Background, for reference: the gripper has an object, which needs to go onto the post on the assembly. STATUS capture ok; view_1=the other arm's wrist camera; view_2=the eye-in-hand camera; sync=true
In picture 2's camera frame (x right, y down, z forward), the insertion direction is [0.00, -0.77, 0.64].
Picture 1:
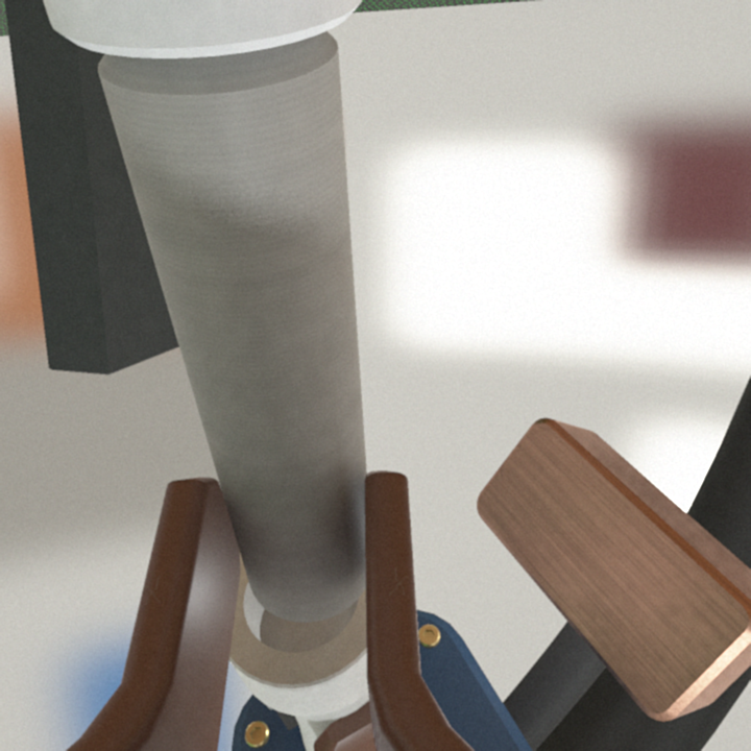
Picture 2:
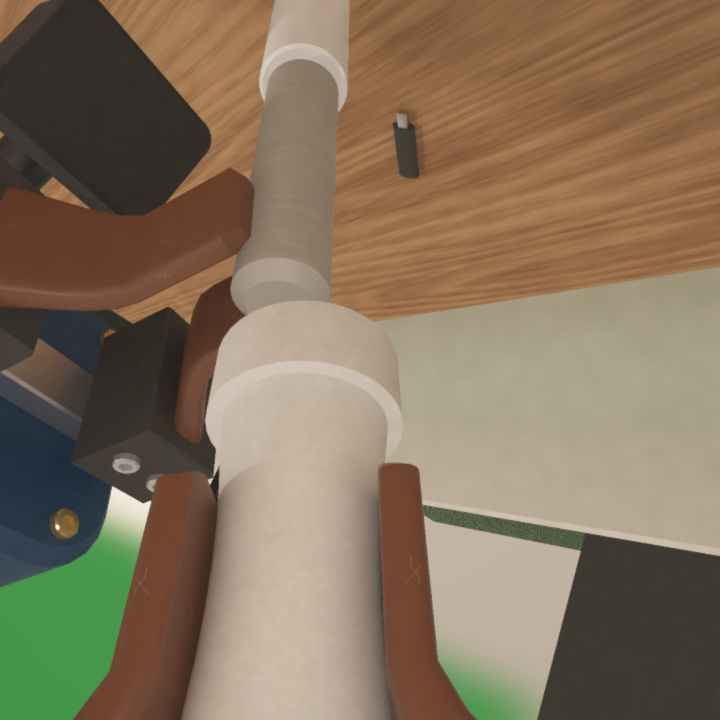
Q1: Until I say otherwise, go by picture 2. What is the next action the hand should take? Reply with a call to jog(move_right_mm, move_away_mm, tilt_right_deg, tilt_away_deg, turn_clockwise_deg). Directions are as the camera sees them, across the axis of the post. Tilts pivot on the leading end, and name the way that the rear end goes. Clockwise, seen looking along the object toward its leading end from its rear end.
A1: jog(-4.3, 0.1, 0, 6, 0)
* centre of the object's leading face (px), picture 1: (301, 593)
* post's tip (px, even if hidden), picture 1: (312, 573)
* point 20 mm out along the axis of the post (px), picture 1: (327, 659)
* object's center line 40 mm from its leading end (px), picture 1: (349, 706)
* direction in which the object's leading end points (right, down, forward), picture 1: [-0.12, -0.70, -0.70]
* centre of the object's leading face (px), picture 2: (308, 367)
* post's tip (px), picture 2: (279, 305)
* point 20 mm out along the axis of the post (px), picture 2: (265, 435)
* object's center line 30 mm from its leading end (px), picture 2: (295, 609)
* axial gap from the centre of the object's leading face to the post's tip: 10 mm
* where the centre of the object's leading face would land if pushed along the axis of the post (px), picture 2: (312, 308)
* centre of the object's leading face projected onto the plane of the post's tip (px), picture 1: (291, 546)
